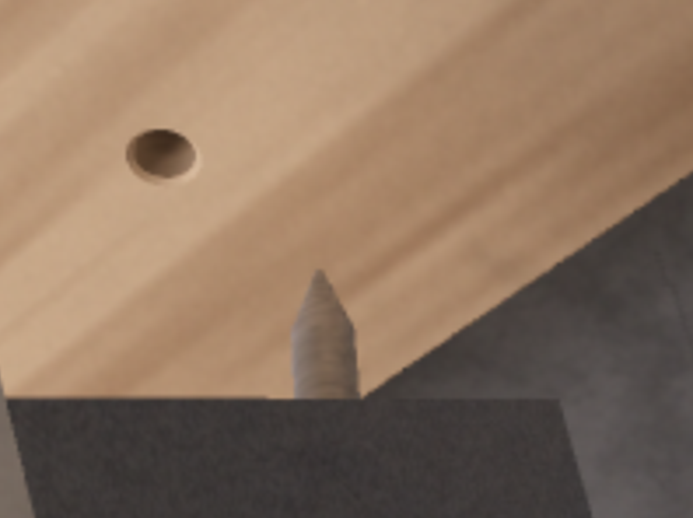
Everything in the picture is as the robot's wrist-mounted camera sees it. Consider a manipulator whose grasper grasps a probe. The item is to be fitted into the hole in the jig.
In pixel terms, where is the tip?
(319, 272)

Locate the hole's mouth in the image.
(163, 157)

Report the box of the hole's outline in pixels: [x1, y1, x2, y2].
[132, 133, 195, 181]

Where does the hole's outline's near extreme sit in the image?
(165, 133)

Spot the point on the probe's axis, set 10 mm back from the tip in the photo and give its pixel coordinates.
(324, 363)

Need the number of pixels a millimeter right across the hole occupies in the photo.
12.9

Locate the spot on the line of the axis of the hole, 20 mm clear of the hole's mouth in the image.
(133, 337)

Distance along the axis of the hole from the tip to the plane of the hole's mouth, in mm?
12.9 mm

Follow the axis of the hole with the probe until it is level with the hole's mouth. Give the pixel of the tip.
(328, 160)

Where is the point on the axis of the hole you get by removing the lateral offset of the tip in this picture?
(144, 270)

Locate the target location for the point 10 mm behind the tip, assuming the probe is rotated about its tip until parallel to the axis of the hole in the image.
(310, 368)

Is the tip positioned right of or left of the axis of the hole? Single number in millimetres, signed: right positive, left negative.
+12.8

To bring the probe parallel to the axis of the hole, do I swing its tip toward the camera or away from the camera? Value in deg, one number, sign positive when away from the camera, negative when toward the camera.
-3.8

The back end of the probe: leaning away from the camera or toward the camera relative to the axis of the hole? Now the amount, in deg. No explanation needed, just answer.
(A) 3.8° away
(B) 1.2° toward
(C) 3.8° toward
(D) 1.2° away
C

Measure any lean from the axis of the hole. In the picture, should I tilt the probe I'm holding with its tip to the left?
No

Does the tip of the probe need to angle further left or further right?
Further right
